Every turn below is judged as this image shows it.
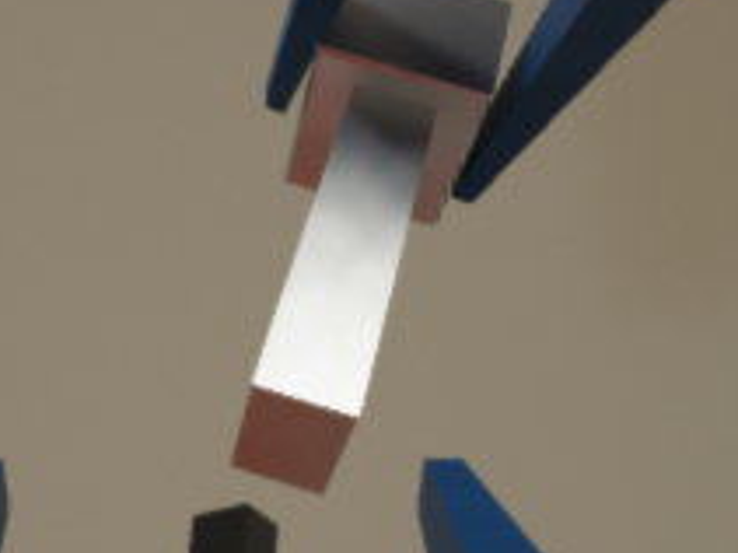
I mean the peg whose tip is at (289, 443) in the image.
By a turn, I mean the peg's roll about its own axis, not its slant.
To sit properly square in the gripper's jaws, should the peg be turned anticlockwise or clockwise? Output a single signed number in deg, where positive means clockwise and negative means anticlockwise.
+15
